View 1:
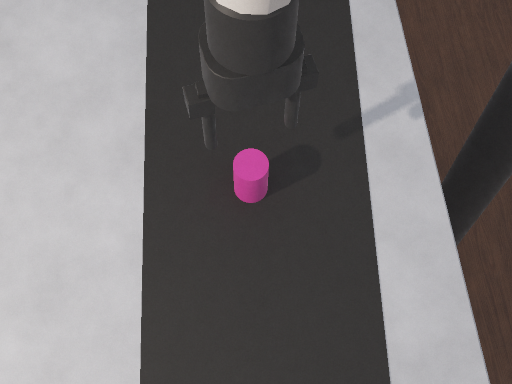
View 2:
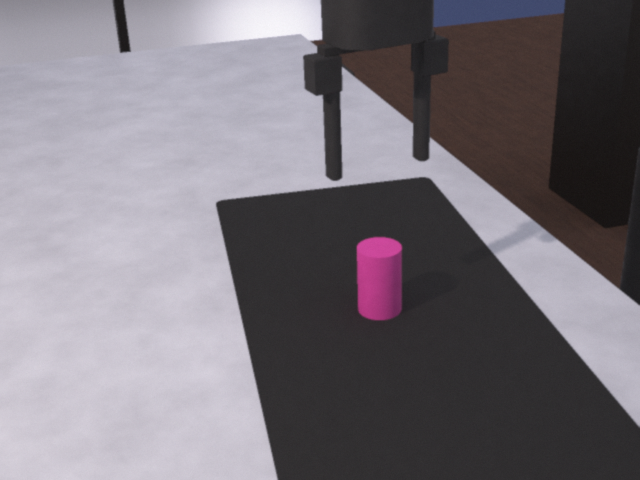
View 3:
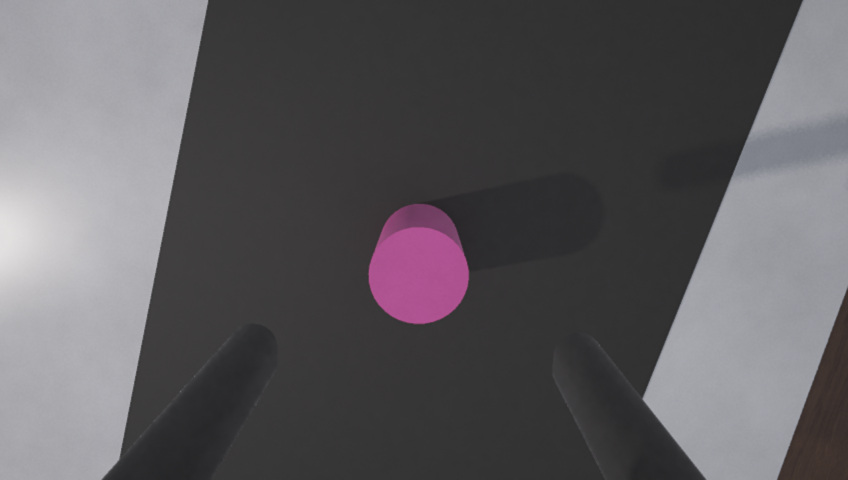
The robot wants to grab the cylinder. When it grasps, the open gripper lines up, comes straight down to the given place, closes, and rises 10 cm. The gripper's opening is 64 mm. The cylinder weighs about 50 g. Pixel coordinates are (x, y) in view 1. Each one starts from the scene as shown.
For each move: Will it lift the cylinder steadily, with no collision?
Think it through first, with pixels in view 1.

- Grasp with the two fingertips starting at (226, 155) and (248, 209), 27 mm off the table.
Way in: clear.
The fingers overlap it by 29 mm from their tips.
They meet a corner or a slope.
That's too steep for friction to hold.
Answer: No.

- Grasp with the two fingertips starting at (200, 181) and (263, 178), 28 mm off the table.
Way in: a finger hits the cylinder at (267, 161).
Answer: No.

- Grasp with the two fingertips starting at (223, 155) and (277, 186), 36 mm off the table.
Way in: clear.
The fingers overlap it by 21 mm from their tips.
Width at the pads: 34 mm
Once gripped, the pads press on it head-on.
Weight: about 50 g
Center of mass: (250, 176), 2 mm horizontally from the middle of where it's gripped
The pads can hold that.
Answer: Yes.

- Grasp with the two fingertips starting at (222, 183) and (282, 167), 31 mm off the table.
Way in: clear.
The fingers overlap it by 25 mm from their tips.
Width at the pads: 34 mm
Once gripped, the pads press on it head-on.
Weight: about 50 g
Center of mass: (250, 176), 1 mm horizontally from the middle of where it's gripped
The pads can hold that.
Answer: Yes.

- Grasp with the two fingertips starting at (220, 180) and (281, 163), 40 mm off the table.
Way in: clear.
The fingers overlap it by 17 mm from their tips.
Width at the pads: 34 mm
Once gripped, the pads press on it head-on.
Weight: about 50 g
Center of mass: (250, 176), 0 mm horizontally from the middle of where it's gripped
The pads can hold that.
Answer: Yes.

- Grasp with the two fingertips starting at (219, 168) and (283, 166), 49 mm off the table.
Way in: clear.
The fingers overlap it by 8 mm from their tips.
Width at the pads: 34 mm
Once gripped, the pads press on it head-on.
Weight: about 50 g
Center of mass: (250, 176), 1 mm horizontally from the middle of where it's gripped
The pads can hold that.
Answer: Yes.
